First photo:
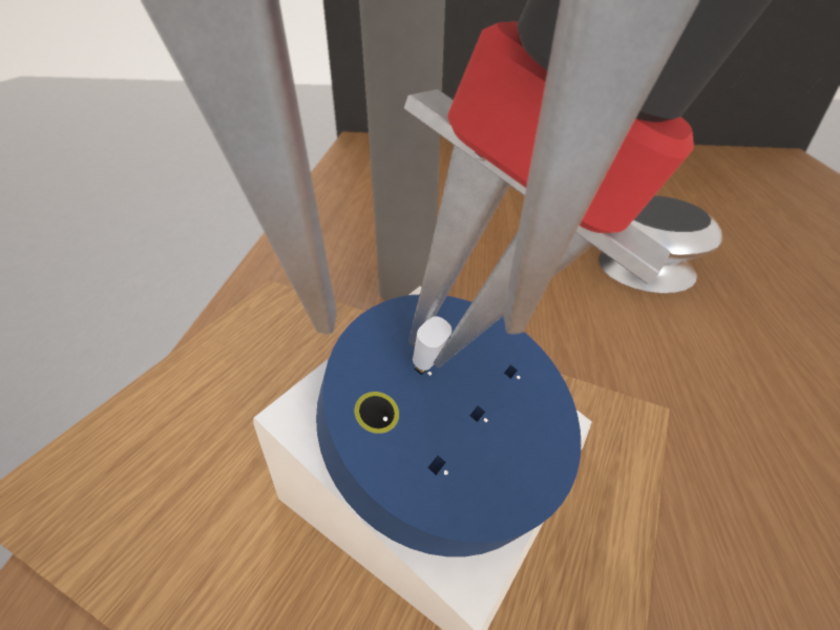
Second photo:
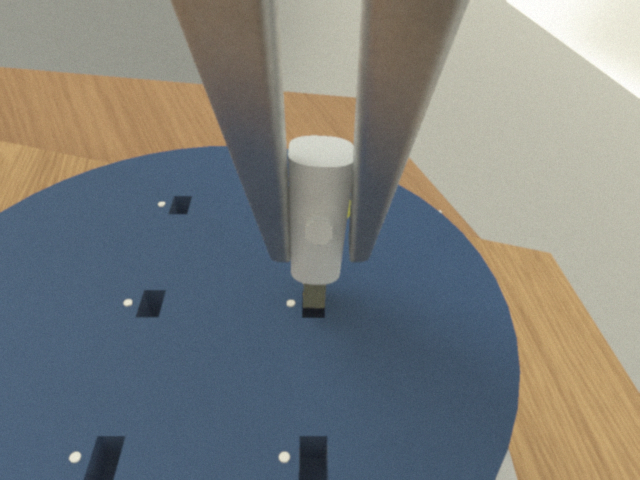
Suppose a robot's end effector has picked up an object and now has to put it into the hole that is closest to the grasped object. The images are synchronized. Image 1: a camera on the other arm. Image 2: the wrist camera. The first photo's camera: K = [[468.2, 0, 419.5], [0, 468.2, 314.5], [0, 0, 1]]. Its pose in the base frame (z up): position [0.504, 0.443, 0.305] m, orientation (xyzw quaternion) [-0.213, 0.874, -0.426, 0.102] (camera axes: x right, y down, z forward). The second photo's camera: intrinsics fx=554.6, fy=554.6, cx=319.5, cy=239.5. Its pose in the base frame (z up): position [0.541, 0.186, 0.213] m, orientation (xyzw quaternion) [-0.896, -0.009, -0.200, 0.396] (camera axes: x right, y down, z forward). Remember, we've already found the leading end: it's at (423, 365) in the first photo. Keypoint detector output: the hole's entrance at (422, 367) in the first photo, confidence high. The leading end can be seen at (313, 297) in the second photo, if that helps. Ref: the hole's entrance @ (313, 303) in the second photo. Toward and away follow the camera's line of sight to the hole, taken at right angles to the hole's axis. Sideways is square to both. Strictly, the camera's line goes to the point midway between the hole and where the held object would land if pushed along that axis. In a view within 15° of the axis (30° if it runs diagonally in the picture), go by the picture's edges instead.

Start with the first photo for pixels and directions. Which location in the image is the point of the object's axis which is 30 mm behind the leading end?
(432, 339)
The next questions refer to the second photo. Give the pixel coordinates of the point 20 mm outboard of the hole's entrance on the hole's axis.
(314, 242)
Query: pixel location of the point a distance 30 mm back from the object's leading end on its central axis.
(319, 184)
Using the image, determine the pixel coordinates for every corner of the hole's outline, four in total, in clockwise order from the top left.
(302, 290), (324, 290), (325, 318), (301, 318)
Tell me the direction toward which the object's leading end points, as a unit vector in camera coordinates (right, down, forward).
[-0.05, 0.87, 0.50]
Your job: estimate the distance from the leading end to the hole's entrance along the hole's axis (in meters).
0.002 m
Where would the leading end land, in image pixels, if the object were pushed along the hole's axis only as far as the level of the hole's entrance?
(313, 303)
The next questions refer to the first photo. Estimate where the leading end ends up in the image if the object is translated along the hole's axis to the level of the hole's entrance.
(422, 367)
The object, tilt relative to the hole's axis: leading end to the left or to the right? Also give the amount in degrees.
right, 5°
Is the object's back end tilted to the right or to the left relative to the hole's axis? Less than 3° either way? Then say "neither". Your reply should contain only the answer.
left
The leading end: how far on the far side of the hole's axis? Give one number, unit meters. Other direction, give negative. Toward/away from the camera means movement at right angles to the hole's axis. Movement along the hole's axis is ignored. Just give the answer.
0.000
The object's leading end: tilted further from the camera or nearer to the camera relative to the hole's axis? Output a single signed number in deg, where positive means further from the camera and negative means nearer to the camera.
10
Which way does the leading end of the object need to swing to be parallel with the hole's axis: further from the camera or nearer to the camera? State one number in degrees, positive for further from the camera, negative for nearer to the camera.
-10
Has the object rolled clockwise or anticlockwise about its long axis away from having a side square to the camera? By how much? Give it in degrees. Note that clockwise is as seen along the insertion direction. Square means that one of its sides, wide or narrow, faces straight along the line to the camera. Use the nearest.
clockwise, 22°
